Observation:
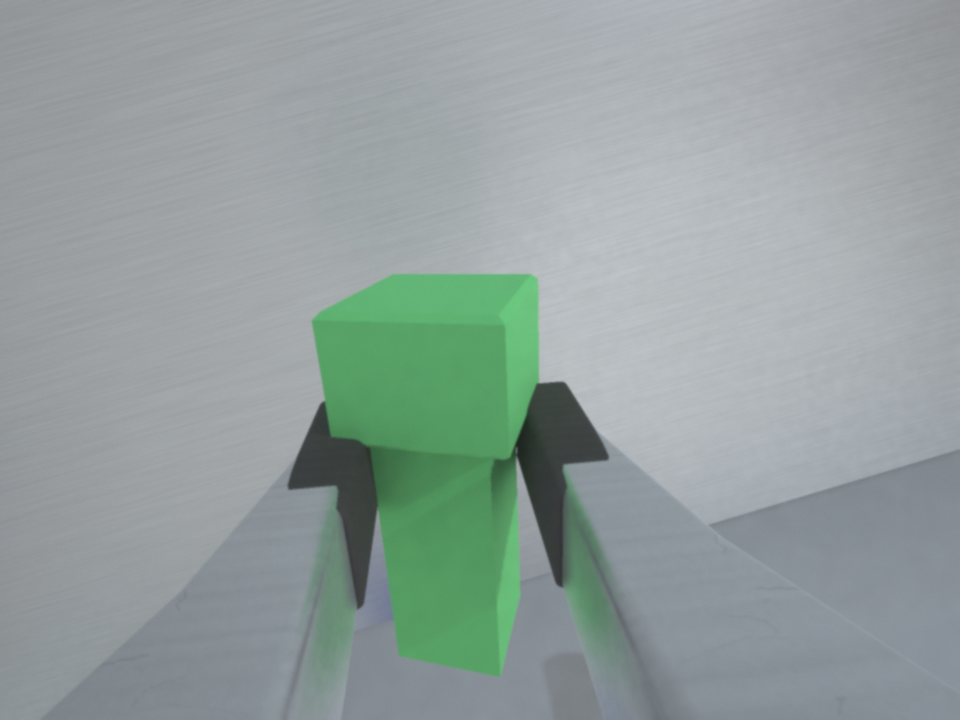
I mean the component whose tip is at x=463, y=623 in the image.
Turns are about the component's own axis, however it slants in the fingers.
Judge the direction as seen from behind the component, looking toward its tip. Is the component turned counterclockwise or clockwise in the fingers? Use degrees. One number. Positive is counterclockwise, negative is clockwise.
-20

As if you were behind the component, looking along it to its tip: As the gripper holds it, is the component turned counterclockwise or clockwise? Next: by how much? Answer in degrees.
Clockwise, 20°

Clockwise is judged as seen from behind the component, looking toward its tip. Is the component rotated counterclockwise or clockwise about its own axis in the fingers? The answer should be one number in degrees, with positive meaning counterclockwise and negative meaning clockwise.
-20
